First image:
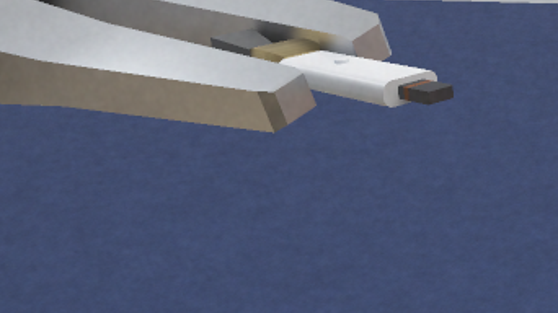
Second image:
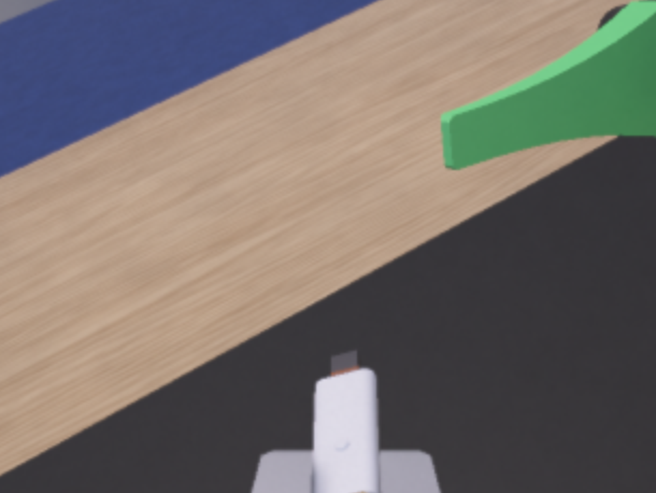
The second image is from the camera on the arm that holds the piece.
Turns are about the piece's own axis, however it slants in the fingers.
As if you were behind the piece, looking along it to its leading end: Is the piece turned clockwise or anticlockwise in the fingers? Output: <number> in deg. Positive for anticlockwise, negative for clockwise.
18

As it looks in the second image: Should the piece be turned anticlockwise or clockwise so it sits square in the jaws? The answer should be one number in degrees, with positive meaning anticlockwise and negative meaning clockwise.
-18

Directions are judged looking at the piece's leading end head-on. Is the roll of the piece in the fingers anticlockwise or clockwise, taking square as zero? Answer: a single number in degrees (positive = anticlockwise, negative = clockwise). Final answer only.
-18

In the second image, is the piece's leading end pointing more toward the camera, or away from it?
away
